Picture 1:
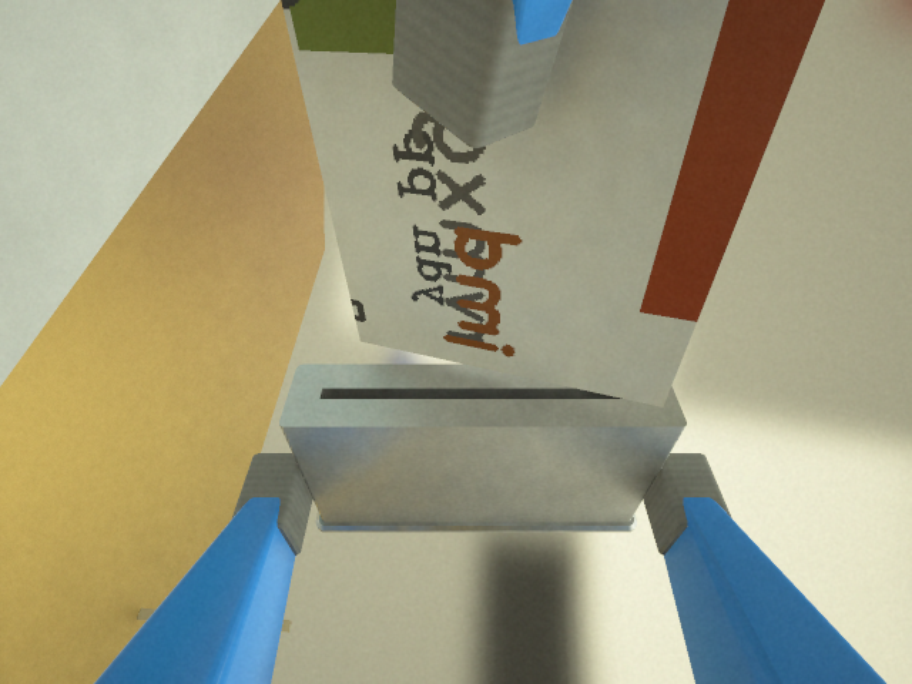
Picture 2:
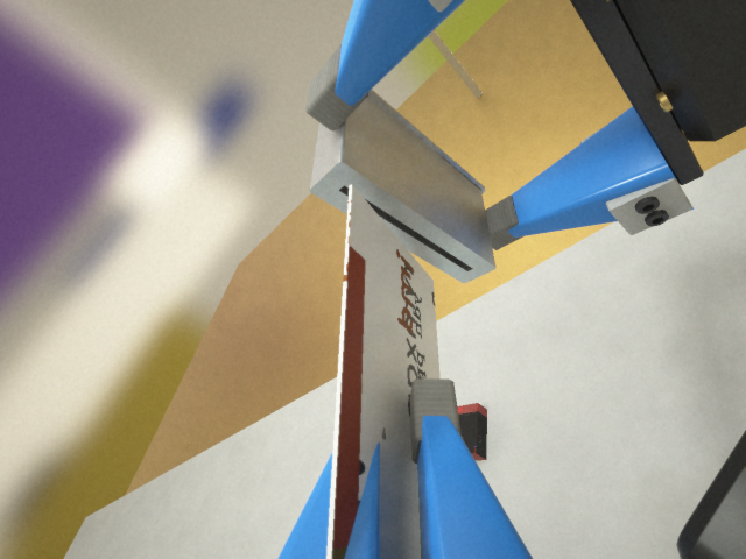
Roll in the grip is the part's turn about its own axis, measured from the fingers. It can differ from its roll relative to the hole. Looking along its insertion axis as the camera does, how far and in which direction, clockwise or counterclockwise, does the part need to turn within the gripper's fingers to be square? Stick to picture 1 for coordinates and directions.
It needs to turn 28° clockwise in the fingers.
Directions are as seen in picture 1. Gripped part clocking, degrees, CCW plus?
+28°
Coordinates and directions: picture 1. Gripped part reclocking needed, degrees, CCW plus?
-28°
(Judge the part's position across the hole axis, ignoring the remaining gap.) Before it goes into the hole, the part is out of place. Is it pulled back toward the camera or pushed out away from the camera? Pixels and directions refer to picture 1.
Pushed out
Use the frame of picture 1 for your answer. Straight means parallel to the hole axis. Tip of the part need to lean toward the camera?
No
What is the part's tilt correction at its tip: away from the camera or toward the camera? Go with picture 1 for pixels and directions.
The tip needs 2° away from the camera.
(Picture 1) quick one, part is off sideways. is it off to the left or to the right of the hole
to the right
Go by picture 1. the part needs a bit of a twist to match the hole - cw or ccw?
ccw
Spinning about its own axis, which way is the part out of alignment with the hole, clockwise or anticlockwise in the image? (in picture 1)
It's out clockwise.
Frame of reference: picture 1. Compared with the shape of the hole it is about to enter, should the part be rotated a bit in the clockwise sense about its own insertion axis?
No
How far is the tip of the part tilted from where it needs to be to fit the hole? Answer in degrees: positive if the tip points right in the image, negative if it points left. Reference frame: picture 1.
+2°
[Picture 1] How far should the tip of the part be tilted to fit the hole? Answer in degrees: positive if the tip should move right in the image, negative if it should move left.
-2°
